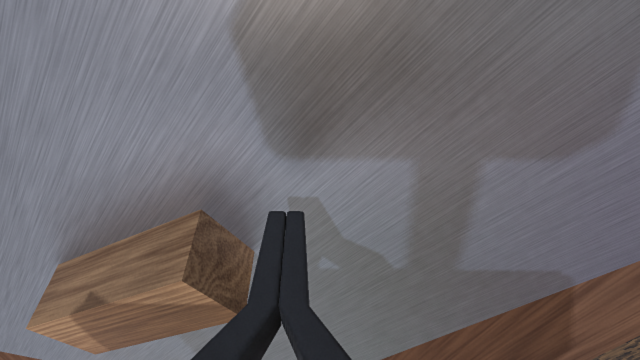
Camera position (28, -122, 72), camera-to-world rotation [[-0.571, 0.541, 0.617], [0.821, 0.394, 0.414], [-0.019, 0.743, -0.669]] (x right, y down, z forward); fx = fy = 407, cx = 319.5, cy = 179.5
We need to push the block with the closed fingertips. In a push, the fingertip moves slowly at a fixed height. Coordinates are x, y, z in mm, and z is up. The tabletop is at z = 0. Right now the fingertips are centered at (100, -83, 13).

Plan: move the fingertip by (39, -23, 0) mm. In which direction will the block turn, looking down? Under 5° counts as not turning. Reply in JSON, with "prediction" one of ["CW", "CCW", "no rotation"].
{"prediction": "CCW"}

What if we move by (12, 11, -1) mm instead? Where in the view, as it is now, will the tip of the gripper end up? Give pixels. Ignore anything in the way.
(297, 257)

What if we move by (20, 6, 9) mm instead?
(267, 296)
